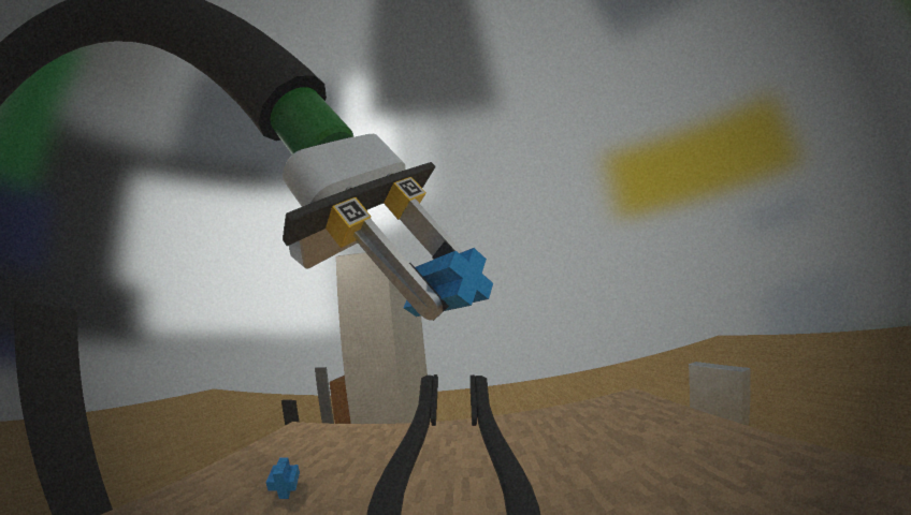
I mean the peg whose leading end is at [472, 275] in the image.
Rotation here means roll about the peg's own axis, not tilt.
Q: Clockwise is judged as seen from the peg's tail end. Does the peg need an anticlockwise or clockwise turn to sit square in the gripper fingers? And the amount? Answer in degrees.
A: anticlockwise, 28°
